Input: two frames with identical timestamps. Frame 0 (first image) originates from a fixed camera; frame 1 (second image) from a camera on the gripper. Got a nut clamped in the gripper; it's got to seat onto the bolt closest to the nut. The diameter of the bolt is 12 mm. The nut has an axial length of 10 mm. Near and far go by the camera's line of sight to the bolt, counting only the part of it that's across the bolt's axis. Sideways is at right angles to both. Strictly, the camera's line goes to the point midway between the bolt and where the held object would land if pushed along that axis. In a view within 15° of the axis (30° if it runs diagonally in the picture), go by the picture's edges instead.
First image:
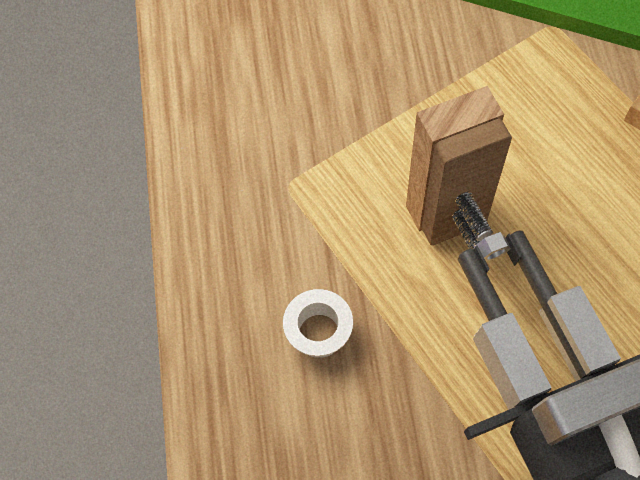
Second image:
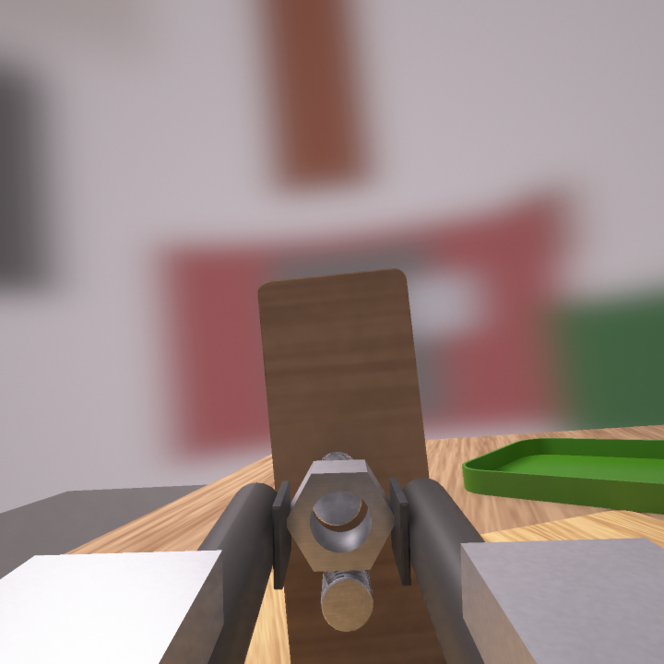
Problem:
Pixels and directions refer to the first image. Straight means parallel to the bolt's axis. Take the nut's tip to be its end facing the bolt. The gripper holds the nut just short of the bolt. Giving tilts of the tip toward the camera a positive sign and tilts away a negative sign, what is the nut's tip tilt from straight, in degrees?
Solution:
+4°

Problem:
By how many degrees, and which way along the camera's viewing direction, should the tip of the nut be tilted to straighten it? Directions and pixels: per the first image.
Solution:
4° away from the camera

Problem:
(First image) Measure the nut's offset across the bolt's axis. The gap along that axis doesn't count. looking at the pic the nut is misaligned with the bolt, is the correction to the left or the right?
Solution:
to the left

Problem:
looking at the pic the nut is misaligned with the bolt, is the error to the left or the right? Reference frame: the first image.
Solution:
to the right
